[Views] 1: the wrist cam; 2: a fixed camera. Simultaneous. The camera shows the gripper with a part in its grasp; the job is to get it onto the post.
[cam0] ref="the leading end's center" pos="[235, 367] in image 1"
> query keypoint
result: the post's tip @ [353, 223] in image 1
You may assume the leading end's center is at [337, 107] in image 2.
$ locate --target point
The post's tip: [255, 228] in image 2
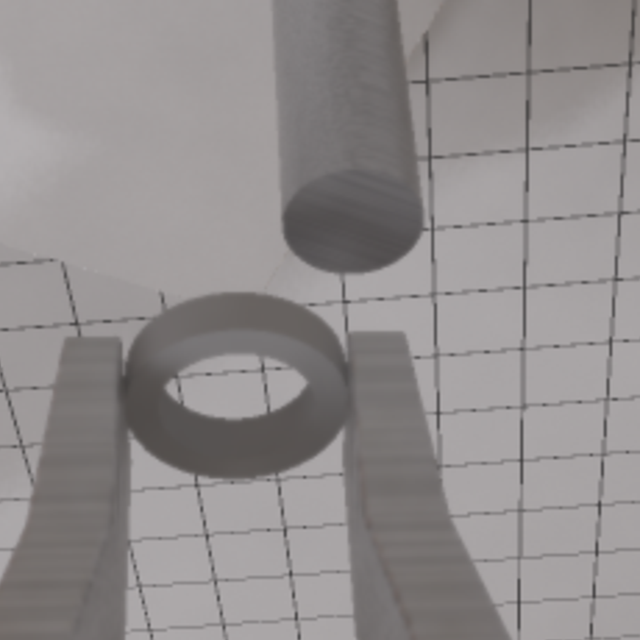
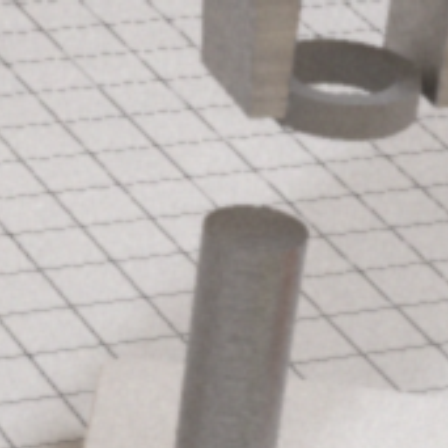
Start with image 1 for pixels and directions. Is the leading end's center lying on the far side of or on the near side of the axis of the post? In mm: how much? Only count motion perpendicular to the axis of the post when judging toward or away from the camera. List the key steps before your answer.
Image 1: leading end at [235, 367], post at [353, 223]
Image 2: leading end at [337, 107], post at [255, 228]
Let g be the gap along the axis, d the offset away from image 1's camera, and s the offset to the right in image 1
s ≈ -11.4 mm
In image 1 it looks 12.0 mm out along the axis: 0.68 g + 0.73 d + 0.04 s = 12.0
In image 2 it looks 15.9 mm out along the axis: 0.9 g + 0.38 d - 0.2 s = 15.9
Solving: g = 13.1 mm, d = 4.9 mm
Answer: Far side, 4.9 mm
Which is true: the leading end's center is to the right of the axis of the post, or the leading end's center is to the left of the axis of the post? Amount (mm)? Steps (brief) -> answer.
Leading end at [235, 367], post at [353, 223]
Gap along the axis ≈ 13.1 mm
Pushed straight on, it lands at [233, 266]
Its miss has a component of 121.6 px left
Scale that way ≈ 10.62 px/mm
Offset = 121.6 / 10.62 = 11.5 mm
Answer: Left, 11.5 mm
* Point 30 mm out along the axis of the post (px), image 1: [374, 472]
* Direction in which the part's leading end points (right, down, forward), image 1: [-0.04, -0.72, 0.69]
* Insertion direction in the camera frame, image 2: [-0.08, 0.80, 0.59]
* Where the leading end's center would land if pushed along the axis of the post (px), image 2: [322, 203]
